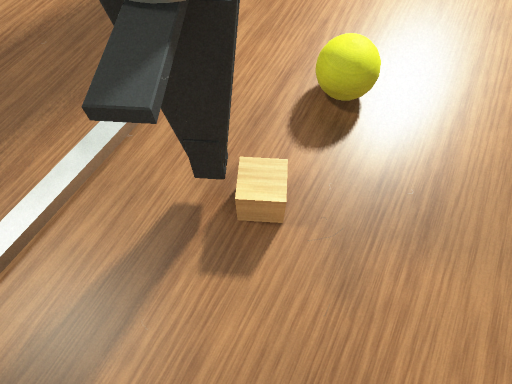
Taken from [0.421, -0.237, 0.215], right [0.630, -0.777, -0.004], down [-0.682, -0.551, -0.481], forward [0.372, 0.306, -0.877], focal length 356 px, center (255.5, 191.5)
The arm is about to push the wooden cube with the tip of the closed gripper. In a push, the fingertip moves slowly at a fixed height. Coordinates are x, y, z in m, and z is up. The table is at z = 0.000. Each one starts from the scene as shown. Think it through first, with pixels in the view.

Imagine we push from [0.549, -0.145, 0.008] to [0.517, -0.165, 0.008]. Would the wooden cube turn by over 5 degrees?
Center of mass: [262, 190]
Path: [269, 138] to [263, 183]
The line of the push goes through the center of mass.
That leaves almost no lever to turn it.
Answer: No.

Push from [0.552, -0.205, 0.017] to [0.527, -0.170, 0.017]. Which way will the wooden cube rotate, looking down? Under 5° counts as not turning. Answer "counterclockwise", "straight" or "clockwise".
Center of mass: [262, 190]
Path: [346, 174] to [279, 170]
Looking along the push, its line passes 0.015 m right of the center of mass.
Pushing on the right turns it counterclockwise.
Answer: counterclockwise

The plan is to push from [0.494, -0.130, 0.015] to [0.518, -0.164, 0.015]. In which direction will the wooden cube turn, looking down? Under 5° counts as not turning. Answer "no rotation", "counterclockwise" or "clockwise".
Center of mass: [262, 190]
Path: [201, 173] to [263, 177]
Looking along the push, its line passes 0.010 m left of the center of mass.
Pushing on the left turns it clockwise.
Answer: clockwise

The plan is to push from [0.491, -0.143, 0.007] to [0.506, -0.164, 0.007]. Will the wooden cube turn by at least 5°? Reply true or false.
Center of mass: [262, 190]
Path: [213, 193] to [252, 195]
The line of the push goes through the center of mass.
That leaves almost no lever to turn it.
Answer: false

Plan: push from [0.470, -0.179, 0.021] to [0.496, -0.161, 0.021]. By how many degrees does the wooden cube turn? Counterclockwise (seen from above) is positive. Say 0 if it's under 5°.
Center of mass: [262, 190]
Path: [232, 240] to [237, 192]
Looking along the push, its line passes 0.015 m left of the center of mass.
Pushing on the left turns it clockwise.
Answer: -29

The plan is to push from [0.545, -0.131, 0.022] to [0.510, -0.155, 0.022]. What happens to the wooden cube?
Center of mass: [262, 190]
Path: [250, 120] to [245, 171]
Looking along the push, its line passes 0.011 m right of the center of mass.
Pushing on the right turns it counterclockwise.
Answer: It slides, and turns counterclockwise by about 10° (seen from above).
